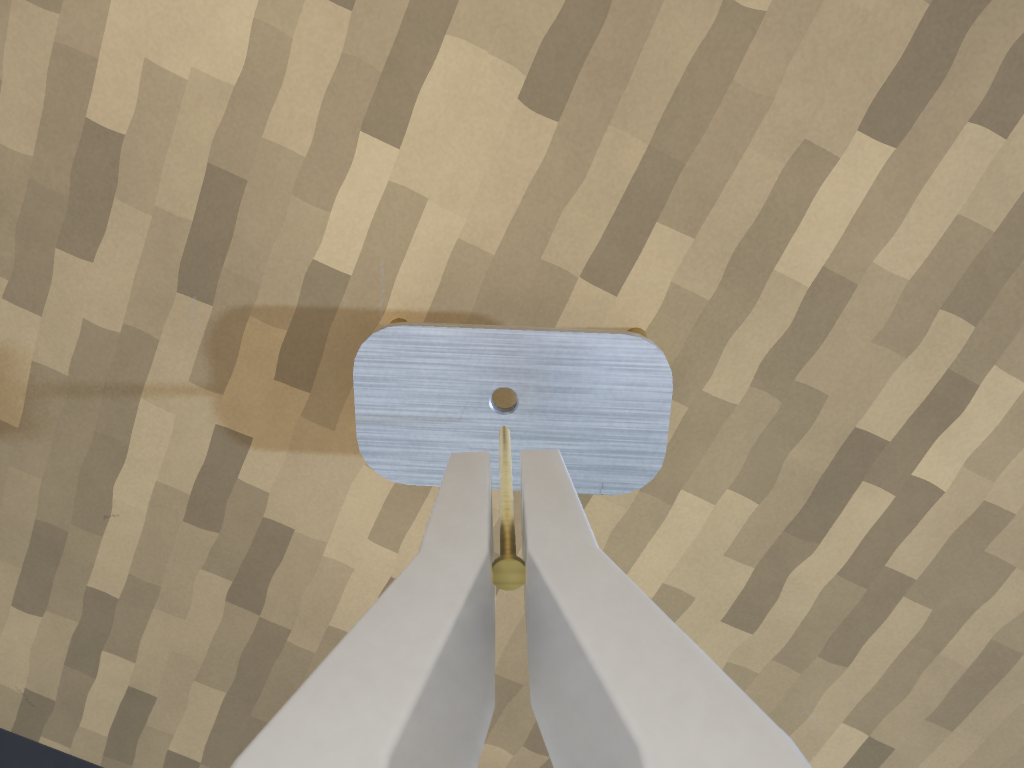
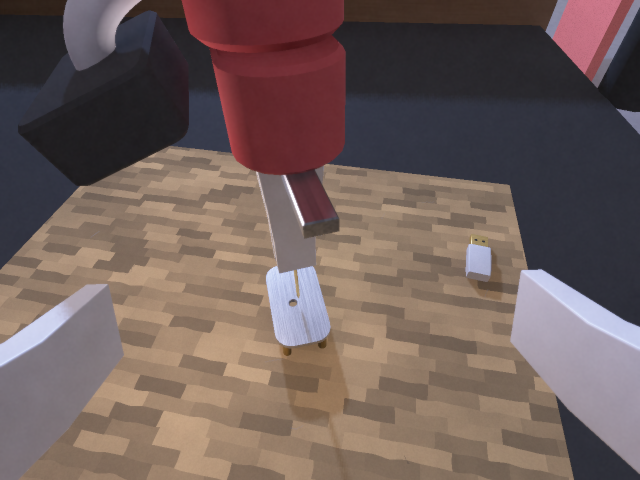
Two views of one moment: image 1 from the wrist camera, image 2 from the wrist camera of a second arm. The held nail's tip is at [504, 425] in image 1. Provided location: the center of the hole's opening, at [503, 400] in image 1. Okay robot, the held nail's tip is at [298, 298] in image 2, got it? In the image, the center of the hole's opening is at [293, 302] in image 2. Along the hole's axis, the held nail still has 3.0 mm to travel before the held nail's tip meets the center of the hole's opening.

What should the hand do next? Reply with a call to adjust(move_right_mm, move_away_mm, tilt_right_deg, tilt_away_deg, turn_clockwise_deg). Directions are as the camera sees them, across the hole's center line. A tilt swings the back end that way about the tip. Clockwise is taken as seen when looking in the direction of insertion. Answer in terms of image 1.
adjust(-0.9, -3.5, -5, 2, 0)
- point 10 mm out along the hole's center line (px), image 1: [499, 422]
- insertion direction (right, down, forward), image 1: [0.06, -0.34, 0.94]
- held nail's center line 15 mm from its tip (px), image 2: [296, 281]
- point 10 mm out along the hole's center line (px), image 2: [292, 293]
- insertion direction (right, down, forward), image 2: [0.00, 0.68, 0.73]
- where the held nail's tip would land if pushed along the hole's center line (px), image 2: [298, 301]
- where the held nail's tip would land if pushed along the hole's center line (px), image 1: [505, 419]
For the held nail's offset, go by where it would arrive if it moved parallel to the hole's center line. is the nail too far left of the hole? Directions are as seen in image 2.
no
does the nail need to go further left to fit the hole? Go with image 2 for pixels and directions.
yes
